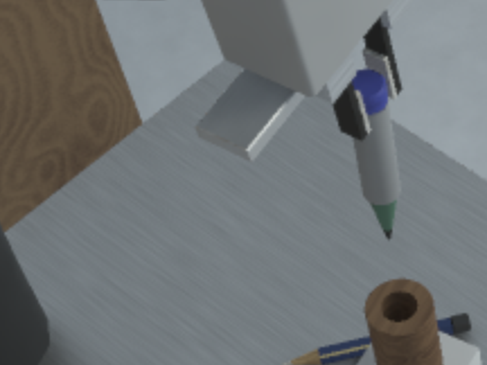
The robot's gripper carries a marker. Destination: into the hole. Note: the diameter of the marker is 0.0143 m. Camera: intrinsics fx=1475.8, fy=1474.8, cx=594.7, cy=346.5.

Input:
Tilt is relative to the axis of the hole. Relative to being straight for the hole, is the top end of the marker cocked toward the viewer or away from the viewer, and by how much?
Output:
Toward the viewer, 2°
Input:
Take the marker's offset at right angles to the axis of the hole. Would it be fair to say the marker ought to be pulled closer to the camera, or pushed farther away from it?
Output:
pushed
